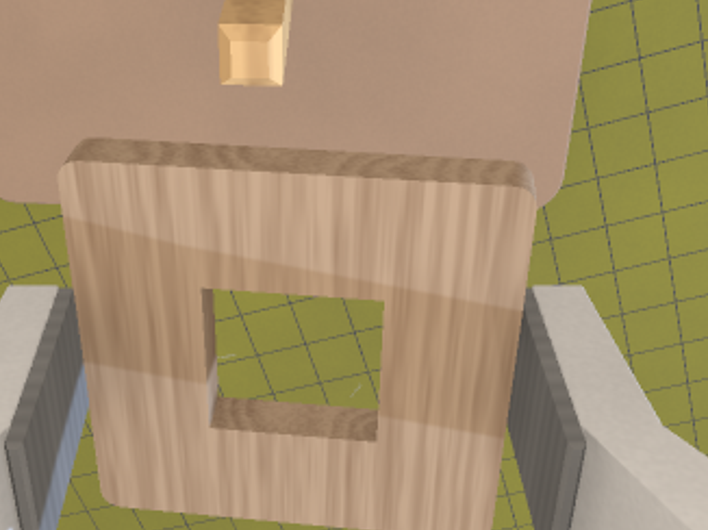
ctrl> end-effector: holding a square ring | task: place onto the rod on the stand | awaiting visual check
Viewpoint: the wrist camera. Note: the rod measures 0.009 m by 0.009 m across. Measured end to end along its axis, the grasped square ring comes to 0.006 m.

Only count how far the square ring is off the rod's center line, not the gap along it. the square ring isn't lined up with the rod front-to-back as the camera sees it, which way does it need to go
forward, toward the camera
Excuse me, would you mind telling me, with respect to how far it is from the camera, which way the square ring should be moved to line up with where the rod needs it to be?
Nearer the camera
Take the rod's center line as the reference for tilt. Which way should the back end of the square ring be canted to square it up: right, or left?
It should be canted right.
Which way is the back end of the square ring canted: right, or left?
It's canted left.
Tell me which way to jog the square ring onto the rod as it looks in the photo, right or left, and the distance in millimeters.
Left, 10 millimeters
